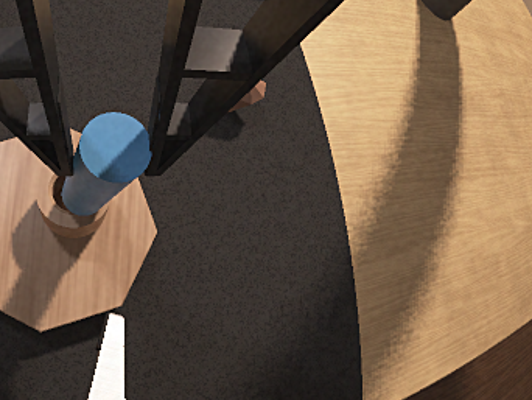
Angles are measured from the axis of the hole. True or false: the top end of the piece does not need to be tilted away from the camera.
False
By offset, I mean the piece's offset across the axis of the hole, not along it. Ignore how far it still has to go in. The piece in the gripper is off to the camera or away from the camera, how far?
To the camera, 3.1 mm.
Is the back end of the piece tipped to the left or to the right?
right
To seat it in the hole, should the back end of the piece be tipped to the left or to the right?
left
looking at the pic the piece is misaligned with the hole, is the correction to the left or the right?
to the left
